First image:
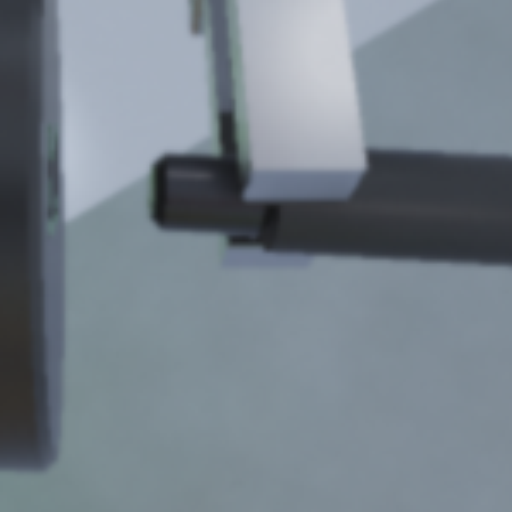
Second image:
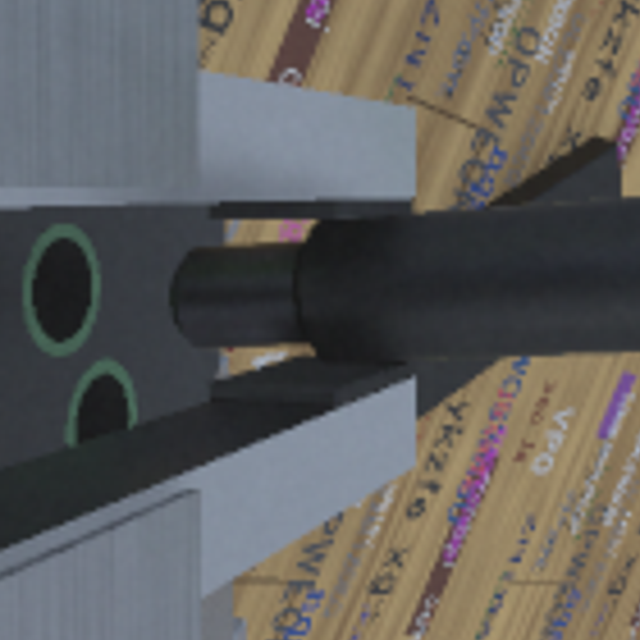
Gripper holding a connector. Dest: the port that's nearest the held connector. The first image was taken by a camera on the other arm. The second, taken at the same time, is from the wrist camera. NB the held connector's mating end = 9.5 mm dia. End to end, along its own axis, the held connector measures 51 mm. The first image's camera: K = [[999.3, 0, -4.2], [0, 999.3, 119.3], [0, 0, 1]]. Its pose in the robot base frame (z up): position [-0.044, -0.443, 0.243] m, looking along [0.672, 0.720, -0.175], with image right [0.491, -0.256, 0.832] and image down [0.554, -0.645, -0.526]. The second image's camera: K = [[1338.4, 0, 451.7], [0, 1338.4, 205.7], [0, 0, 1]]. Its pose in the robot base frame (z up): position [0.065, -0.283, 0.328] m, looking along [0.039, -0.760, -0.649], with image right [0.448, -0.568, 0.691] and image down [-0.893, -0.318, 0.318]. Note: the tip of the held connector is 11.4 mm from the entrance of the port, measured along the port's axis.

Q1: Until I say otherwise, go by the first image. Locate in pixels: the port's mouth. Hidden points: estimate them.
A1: x=56, y=172
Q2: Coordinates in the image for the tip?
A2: x=150, y=190
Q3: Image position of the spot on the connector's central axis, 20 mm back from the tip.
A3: x=319, y=200
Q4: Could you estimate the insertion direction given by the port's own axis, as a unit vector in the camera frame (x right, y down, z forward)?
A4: [-0.99, 0.02, 0.10]
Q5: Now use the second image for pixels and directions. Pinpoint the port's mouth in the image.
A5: x=62, y=289
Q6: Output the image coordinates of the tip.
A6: x=186, y=298
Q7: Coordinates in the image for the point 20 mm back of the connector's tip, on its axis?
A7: x=390, y=287
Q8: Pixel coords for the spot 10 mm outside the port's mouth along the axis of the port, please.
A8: x=157, y=292
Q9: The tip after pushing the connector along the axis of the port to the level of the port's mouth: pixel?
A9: x=79, y=296
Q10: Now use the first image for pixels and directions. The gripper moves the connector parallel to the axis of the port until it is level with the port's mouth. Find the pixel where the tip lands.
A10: x=55, y=191
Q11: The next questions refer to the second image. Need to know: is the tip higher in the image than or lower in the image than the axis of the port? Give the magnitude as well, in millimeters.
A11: 0.6 mm lower
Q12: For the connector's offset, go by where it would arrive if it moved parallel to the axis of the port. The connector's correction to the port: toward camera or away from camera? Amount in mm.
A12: Toward camera, 2.9 mm.
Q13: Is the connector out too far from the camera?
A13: Yes
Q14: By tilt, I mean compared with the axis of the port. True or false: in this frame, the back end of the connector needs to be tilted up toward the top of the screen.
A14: False
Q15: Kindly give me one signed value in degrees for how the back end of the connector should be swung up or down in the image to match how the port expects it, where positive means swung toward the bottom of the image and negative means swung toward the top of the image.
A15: +4°
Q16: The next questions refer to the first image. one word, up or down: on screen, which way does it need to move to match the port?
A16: up
